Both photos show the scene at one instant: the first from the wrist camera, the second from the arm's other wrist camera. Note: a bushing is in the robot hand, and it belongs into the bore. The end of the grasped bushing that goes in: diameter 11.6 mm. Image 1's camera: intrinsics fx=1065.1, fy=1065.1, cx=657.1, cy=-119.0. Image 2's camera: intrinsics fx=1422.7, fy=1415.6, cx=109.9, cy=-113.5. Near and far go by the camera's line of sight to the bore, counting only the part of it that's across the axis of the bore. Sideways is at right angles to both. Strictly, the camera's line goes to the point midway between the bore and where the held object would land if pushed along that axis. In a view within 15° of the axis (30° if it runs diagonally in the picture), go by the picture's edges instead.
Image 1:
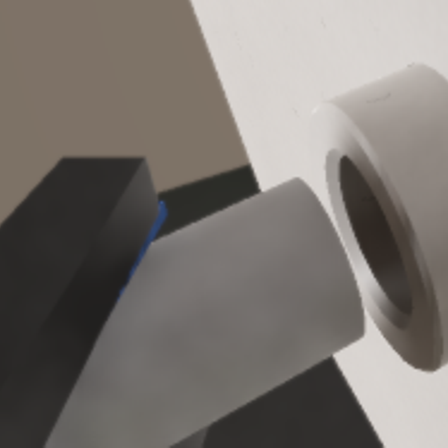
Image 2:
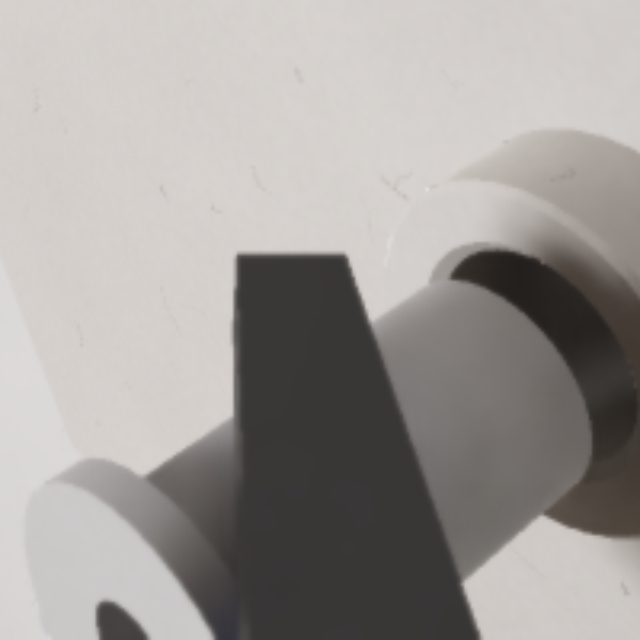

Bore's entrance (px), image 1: [366, 238]
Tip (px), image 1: [326, 257]
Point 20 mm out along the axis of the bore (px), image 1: [49, 398]
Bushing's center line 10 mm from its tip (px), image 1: [174, 334]
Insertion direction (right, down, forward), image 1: [0.78, -0.28, 0.56]
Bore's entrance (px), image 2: [526, 361]
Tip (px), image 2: [491, 386]
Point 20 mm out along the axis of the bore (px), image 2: [248, 574]
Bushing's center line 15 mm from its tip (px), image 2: [282, 547]
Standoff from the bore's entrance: 2.9 mm
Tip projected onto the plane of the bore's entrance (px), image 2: [526, 360]
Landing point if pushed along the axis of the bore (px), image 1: [366, 237]
